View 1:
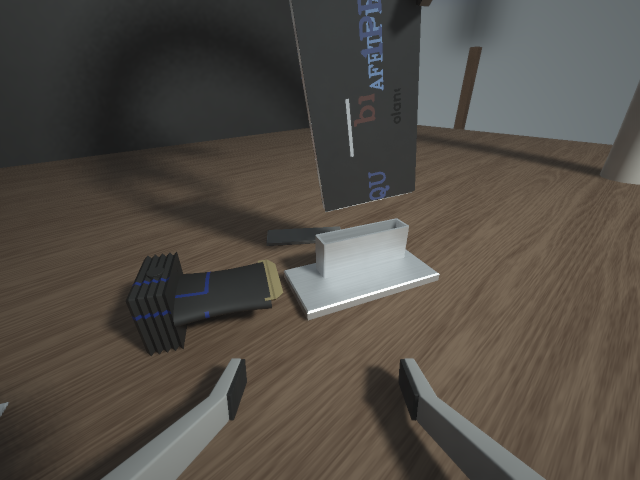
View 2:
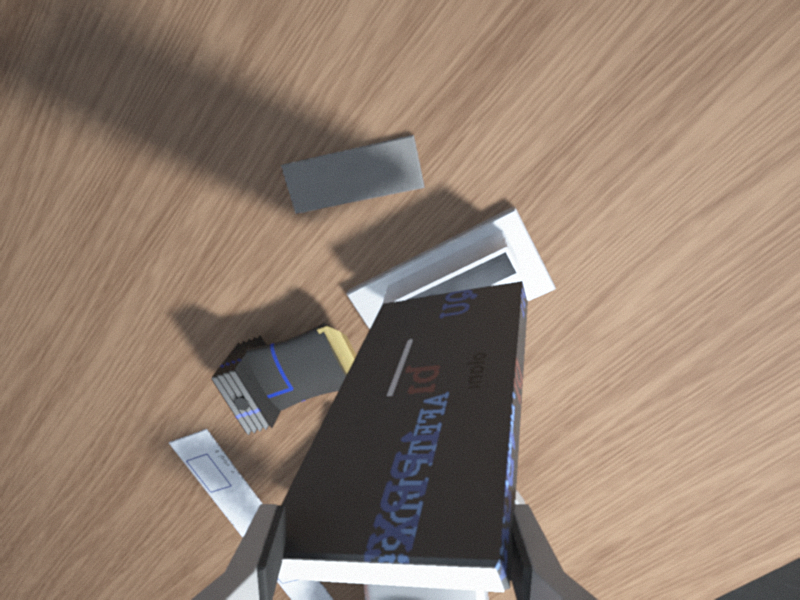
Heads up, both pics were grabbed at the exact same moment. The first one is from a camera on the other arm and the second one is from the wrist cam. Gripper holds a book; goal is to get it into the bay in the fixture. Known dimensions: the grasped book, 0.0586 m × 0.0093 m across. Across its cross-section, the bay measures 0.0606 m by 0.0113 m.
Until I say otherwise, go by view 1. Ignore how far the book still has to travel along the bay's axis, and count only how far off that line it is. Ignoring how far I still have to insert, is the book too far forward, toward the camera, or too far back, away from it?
It's too far back.
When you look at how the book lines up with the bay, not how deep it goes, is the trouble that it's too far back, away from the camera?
Yes
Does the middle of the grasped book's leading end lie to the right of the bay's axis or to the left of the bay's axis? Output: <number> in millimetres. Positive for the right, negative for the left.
+1.5
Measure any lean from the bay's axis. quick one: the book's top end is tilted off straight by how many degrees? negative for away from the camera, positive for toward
+7.1°
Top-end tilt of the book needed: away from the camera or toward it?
The top end needs tilting 7.1° away from the camera.
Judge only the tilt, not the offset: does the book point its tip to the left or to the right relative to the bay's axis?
Right
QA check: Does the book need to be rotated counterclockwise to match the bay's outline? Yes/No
Yes
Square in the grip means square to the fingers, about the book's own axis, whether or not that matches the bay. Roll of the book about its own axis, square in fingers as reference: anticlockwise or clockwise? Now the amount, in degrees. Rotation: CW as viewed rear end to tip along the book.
Anticlockwise, 19.1°
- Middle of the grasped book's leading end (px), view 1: [368, 199]
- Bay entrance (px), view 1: [363, 230]
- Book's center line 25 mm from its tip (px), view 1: [366, 161]
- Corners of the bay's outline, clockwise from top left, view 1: [318, 235], [396, 219], [406, 225], [325, 243]
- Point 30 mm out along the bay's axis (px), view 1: [366, 186]
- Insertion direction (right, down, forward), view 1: [0.00, 0.88, 0.48]
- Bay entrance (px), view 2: [448, 292]
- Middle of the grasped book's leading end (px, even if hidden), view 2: [452, 300]
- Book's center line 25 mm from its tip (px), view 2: [442, 336]
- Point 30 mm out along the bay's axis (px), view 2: [446, 323]
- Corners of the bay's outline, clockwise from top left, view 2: [384, 309], [505, 251], [517, 273], [396, 329]
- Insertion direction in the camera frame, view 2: [0.12, -0.42, 0.90]
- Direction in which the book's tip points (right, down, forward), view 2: [0.25, -0.51, 0.82]
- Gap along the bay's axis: 19.7 mm
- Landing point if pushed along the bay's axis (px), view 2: [453, 281]
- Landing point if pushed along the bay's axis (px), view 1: [366, 227]
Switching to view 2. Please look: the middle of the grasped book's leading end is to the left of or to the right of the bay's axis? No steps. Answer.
Right
